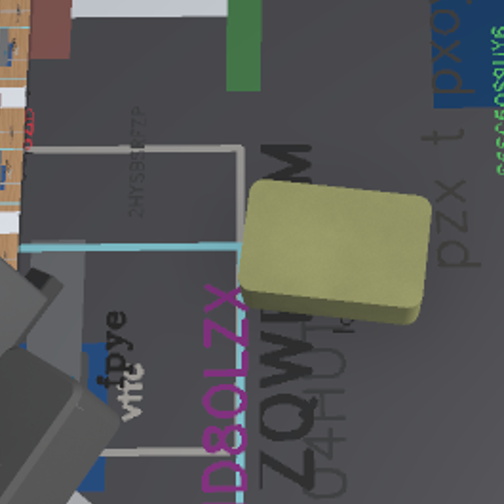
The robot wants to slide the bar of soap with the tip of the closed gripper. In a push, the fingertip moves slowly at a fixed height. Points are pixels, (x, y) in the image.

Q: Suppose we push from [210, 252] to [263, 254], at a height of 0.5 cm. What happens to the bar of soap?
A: It slides along with almost no turn.
